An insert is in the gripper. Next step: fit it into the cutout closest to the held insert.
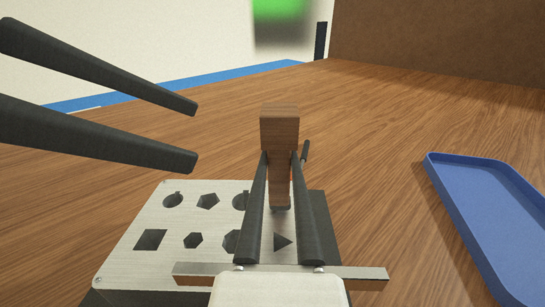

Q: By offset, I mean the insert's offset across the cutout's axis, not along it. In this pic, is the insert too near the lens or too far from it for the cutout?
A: Too near
